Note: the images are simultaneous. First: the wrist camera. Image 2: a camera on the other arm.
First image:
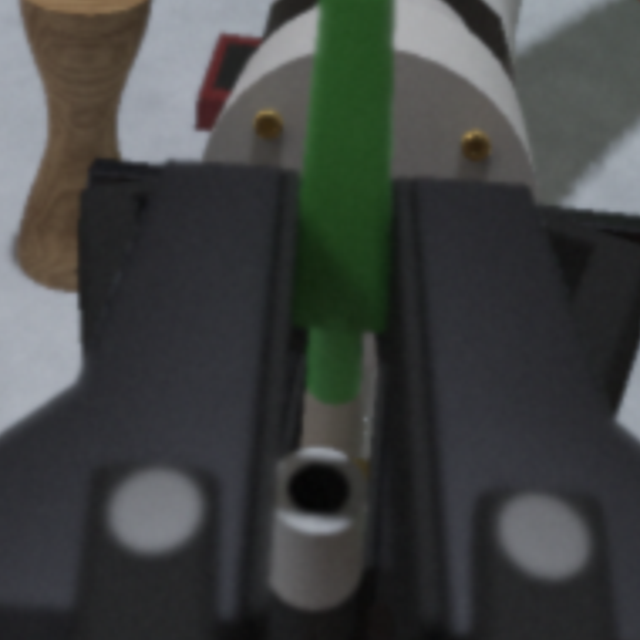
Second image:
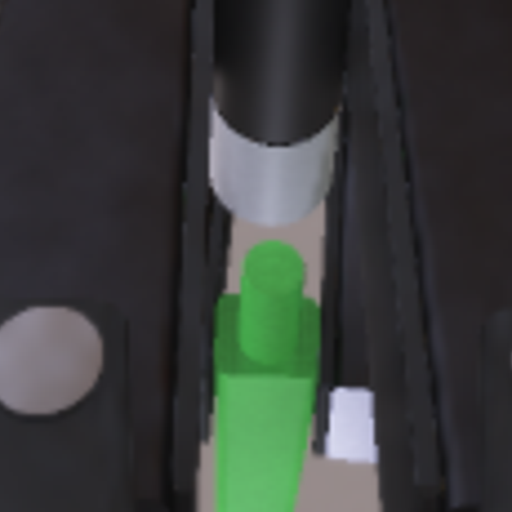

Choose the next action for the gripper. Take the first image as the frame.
Swing the gripped part's tail end 5 degrees towards the camera, pivoting on its tip. Move the gripped part 1 mm left and 2 mm towards the camera. Then slide it straight in.

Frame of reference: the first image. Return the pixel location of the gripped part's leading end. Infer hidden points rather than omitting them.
(333, 387)

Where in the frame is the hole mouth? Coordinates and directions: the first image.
(318, 488)

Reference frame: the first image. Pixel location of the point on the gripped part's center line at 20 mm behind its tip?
(347, 167)

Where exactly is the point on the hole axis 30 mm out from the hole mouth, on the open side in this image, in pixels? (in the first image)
(339, 186)

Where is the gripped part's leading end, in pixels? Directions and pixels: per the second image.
(273, 267)

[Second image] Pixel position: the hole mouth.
(270, 167)

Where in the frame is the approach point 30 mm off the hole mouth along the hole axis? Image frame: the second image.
(255, 390)

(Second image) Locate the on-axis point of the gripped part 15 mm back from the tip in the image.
(263, 395)

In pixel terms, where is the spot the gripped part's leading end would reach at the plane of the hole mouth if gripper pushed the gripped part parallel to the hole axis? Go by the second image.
(279, 189)

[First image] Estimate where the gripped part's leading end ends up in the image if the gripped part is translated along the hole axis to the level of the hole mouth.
(327, 473)

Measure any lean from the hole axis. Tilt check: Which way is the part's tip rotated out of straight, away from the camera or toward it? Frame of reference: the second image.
The tip is rotated 5° away from the camera.

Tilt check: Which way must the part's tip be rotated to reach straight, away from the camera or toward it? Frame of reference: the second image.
The tip must be rotated 5° toward the camera.

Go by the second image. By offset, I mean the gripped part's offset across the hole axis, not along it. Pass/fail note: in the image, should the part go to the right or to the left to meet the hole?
To the left

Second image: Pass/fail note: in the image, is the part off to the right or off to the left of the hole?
Off to the right
